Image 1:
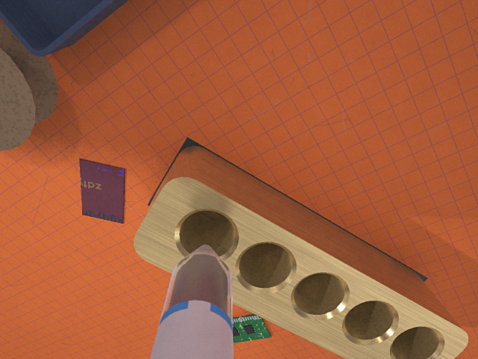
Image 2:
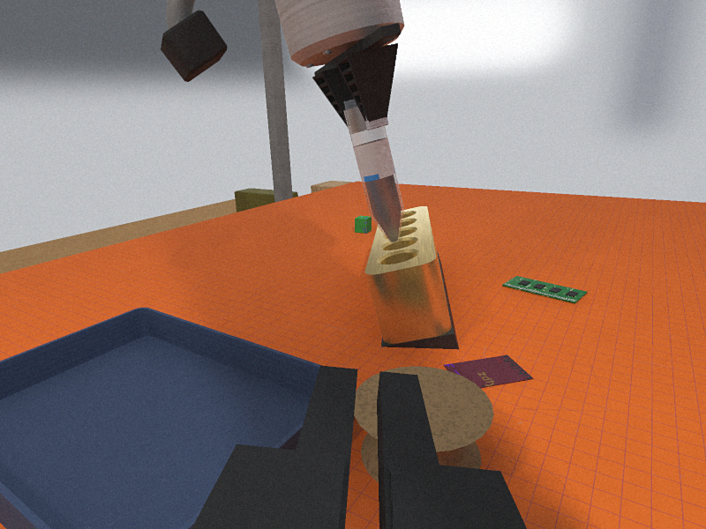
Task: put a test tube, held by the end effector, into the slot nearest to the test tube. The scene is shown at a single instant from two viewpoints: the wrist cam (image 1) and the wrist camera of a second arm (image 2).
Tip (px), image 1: (205, 250)
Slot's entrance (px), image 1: (206, 237)
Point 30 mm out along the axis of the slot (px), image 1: (202, 276)
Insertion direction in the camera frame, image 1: [-0.03, -0.35, 0.94]
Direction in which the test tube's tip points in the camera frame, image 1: [-0.03, -0.35, 0.94]
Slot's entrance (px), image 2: (398, 256)
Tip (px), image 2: (394, 241)
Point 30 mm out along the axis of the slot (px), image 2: (388, 216)
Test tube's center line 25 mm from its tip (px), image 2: (386, 208)
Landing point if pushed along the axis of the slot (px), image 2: (398, 256)
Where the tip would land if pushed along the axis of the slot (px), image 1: (206, 237)
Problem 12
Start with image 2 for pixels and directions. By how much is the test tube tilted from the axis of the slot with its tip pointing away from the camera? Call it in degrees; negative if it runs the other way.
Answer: 0
